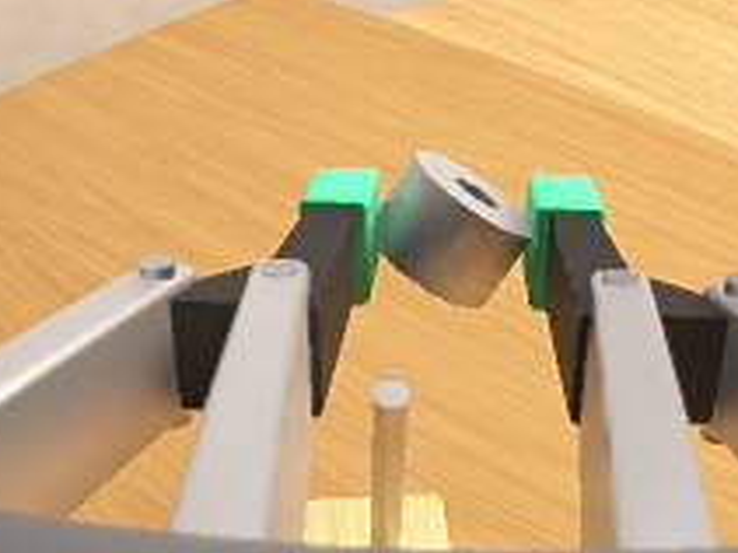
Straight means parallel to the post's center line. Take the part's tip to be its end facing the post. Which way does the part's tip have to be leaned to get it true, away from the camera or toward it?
Away

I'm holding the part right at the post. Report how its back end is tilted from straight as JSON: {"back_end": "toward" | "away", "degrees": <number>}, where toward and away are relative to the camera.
{"back_end": "away", "degrees": 16.8}

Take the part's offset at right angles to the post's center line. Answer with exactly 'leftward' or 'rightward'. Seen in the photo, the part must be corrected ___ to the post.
leftward

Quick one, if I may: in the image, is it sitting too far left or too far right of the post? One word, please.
right

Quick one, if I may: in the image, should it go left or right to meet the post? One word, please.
left

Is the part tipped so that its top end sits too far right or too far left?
right

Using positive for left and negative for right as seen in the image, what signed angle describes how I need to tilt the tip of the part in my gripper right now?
-29.4°

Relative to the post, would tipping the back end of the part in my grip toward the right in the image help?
No

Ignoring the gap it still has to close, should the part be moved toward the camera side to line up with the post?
No

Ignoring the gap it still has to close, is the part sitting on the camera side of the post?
Yes
